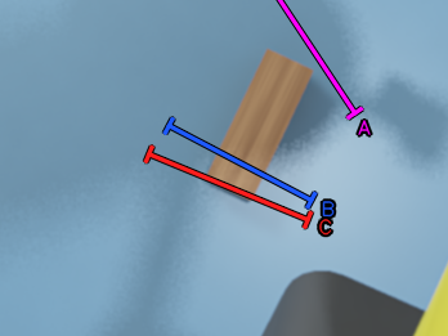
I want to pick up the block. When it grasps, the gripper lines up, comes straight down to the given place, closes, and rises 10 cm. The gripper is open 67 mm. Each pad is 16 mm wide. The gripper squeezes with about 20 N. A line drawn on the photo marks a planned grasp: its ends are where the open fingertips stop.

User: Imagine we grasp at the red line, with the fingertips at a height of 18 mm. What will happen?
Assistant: The fingers miss it, and close on air.
